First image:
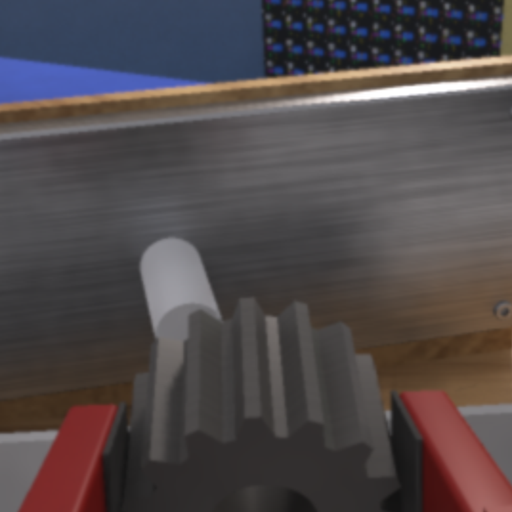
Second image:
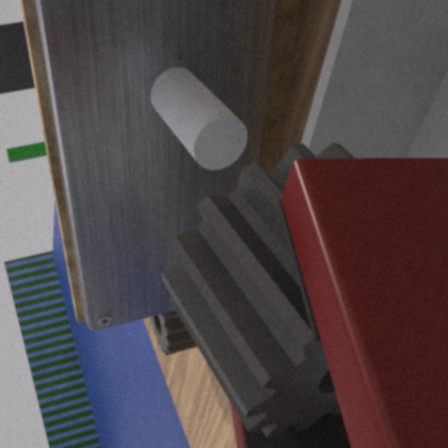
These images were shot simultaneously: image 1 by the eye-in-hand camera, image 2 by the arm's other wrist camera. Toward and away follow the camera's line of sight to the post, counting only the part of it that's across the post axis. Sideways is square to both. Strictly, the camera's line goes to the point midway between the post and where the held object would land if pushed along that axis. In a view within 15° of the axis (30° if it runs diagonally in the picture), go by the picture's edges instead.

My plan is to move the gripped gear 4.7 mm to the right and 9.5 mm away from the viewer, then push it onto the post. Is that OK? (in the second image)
Not yet. Tilt the gripped gear's tail end 11.3° toward the viewer, pivoting on its leading end. Then make that move, and guide it straight on.
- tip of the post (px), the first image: (190, 333)
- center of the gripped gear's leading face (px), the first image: (256, 398)
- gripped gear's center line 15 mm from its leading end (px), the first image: (261, 476)
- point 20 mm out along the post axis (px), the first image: (208, 396)
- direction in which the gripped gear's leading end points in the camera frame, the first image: [-0.06, -0.58, 0.81]
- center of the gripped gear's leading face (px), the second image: (264, 238)
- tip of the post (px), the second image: (220, 144)
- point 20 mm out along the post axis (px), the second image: (266, 194)
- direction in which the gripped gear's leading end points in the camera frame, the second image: [-0.40, -0.71, 0.57]
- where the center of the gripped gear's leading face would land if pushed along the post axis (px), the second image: (177, 130)
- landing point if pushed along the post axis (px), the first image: (214, 281)
